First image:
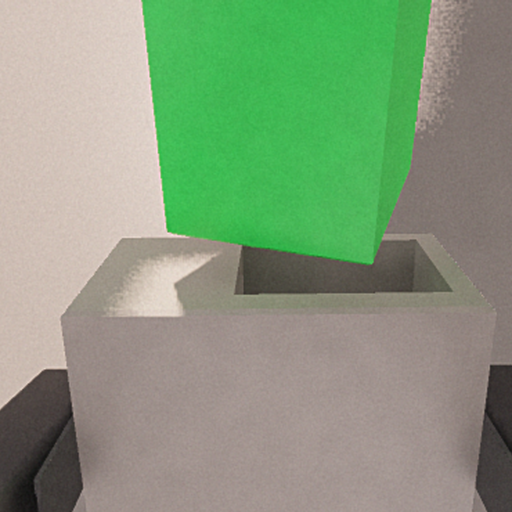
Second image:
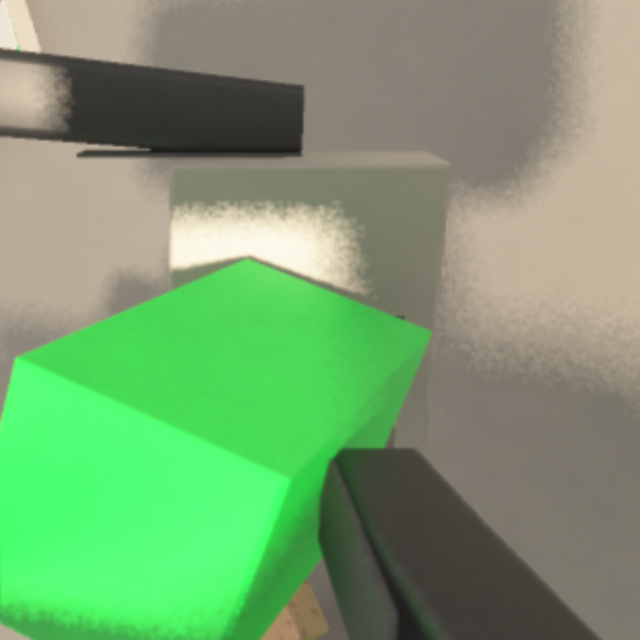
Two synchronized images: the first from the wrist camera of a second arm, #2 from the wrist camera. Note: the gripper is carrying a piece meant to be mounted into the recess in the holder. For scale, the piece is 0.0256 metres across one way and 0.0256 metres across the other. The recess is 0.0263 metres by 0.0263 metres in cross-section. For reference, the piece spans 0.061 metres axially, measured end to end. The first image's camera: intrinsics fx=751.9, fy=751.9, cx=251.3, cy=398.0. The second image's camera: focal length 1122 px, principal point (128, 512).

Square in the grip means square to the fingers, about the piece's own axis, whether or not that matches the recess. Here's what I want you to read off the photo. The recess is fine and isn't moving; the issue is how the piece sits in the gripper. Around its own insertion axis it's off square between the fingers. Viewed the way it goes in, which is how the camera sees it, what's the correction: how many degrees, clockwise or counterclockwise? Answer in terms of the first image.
17.4 degrees counterclockwise
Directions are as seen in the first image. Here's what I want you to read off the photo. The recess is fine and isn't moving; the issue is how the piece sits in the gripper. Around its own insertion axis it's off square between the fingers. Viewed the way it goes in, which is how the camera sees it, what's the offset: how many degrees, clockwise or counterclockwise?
17.4 degrees clockwise
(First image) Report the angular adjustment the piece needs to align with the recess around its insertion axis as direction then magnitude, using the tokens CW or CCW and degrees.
CCW 17.3
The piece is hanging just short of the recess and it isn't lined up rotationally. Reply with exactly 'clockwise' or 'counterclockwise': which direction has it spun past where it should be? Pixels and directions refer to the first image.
clockwise
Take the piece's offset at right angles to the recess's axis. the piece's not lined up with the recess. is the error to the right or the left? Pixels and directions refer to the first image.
to the left
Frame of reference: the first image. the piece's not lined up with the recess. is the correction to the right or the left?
to the right
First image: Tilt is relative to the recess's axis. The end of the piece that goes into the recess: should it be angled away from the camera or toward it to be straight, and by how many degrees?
Toward the camera, 17.0°
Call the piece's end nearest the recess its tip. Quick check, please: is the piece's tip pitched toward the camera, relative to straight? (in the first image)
No
